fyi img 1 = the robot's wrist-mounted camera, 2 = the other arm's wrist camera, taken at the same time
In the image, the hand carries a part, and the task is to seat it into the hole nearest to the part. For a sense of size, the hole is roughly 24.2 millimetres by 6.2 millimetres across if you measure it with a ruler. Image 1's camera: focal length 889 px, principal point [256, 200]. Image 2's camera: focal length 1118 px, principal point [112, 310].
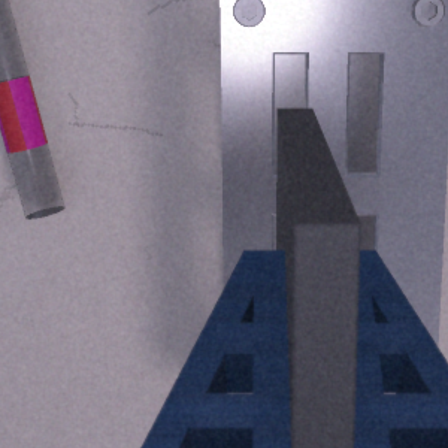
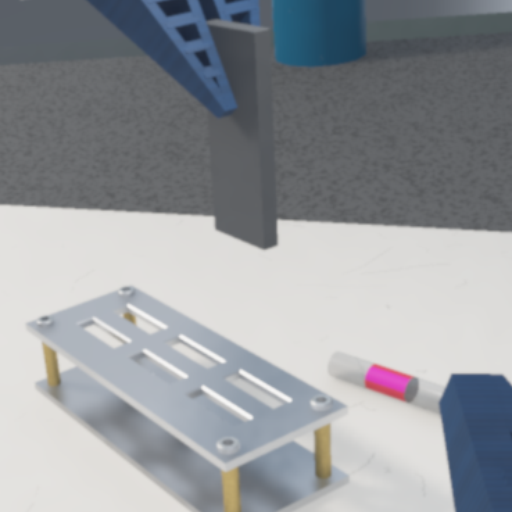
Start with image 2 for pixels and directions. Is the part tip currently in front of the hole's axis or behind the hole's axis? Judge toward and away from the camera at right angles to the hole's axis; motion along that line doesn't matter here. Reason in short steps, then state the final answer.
Tip at [245, 238], hole at [256, 388]
Gap along the axis ≈ 48.6 mm
Pushed straight in, it lands at [253, 382]
Its miss has a component of 6.4 px away from the viewer
Scale that way ≈ 1.64 px/mm
Offset = 6.4 / 1.64 = 3.9 mm
Answer: behind
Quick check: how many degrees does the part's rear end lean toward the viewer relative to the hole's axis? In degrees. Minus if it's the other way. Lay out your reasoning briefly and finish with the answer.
Tip at [245, 238]
50 mm back along its center line: [237, 67]
If it were straight, that would be at [236, 68]
The difference has a component of 0.9 px away from the viewer
At about 0.92 px/mm, that's 0.9 / 0.92 = 1.0 mm
Its rear end leans asin(1.0 / 50) = 1° that way, so its tip points toward the viewer
Answer: -1
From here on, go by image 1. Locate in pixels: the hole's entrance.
[290, 116]
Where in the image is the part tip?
[294, 186]
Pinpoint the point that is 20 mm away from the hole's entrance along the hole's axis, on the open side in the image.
[295, 131]
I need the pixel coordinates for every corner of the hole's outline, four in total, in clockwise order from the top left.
[274, 54], [306, 54], [304, 175], [274, 175]
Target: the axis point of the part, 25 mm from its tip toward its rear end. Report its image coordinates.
[302, 234]
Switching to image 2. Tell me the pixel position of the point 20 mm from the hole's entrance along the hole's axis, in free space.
[253, 330]
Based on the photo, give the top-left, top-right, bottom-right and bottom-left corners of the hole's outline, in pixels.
[224, 377], [239, 370], [289, 400], [273, 407]
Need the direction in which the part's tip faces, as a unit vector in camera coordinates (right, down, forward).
[0.10, 0.90, 0.42]
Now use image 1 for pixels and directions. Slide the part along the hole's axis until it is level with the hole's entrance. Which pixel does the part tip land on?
[280, 133]
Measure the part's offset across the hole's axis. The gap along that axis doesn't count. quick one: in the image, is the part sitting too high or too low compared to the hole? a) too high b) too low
b
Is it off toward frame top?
No
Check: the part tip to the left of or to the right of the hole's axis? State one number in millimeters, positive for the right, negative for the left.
-1.8
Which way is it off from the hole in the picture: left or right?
Left
